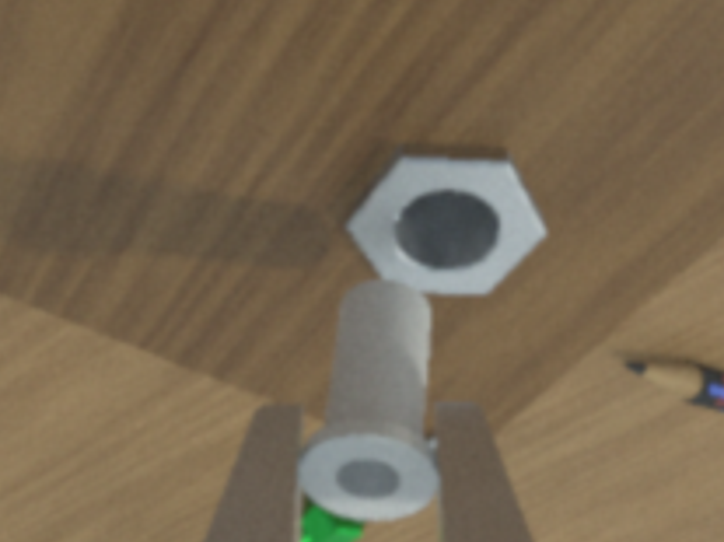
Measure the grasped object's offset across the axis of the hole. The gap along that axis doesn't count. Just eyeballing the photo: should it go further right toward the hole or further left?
It should go further right.
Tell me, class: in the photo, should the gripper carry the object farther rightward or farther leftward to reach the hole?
It should carry it farther rightward.
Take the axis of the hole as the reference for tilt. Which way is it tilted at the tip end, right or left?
right
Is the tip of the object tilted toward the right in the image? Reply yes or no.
yes
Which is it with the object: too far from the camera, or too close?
Too far from the camera, 4.6 mm.
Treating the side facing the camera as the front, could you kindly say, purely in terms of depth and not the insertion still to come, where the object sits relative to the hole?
Behind it
